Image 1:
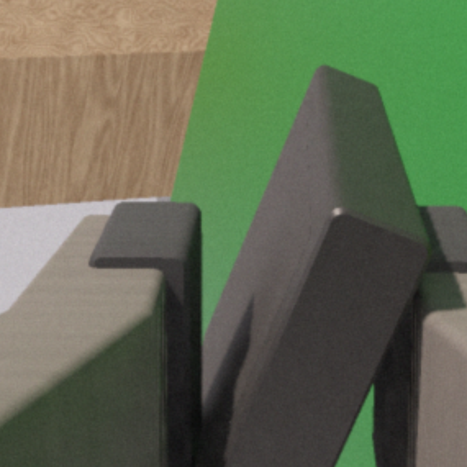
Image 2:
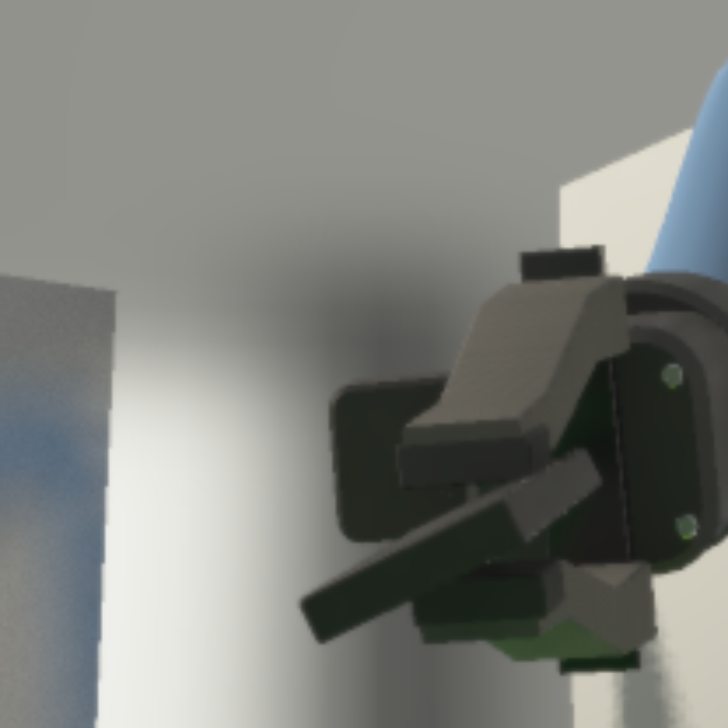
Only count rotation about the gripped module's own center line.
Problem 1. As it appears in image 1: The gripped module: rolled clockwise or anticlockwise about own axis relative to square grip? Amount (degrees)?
22° clockwise
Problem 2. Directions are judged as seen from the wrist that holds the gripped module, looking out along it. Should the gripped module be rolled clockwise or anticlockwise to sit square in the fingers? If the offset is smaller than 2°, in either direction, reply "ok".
anticlockwise
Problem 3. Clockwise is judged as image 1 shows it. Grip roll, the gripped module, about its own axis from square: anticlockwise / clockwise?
clockwise
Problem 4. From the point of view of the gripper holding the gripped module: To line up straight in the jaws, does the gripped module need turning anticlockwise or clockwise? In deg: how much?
22° anticlockwise
